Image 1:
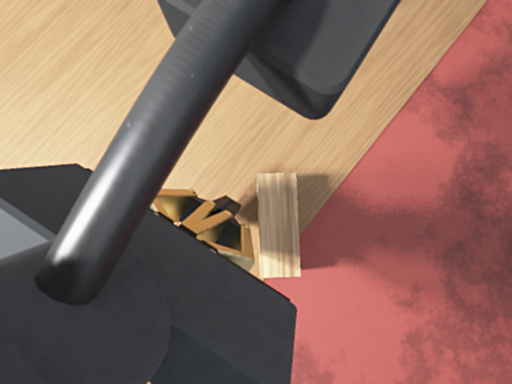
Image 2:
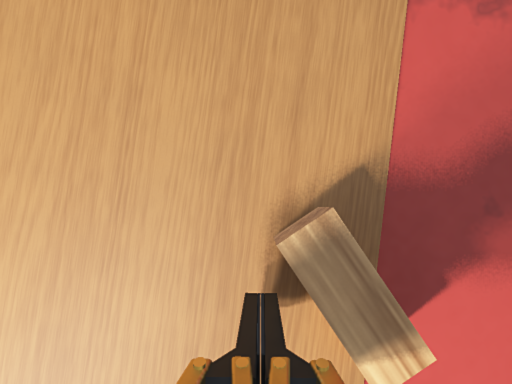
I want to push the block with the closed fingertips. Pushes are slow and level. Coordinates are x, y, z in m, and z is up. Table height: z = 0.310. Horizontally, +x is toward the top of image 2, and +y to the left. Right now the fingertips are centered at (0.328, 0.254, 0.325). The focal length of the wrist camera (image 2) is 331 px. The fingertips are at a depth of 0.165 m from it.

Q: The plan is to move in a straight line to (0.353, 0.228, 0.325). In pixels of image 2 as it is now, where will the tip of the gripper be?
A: (313, 259)

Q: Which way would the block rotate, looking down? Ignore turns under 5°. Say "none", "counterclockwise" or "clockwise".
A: clockwise

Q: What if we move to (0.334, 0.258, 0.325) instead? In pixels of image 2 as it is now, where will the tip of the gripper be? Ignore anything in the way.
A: (251, 298)

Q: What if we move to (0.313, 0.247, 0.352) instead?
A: (277, 369)

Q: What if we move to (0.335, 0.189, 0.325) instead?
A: (392, 297)

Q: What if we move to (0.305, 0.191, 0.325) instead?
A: (388, 358)
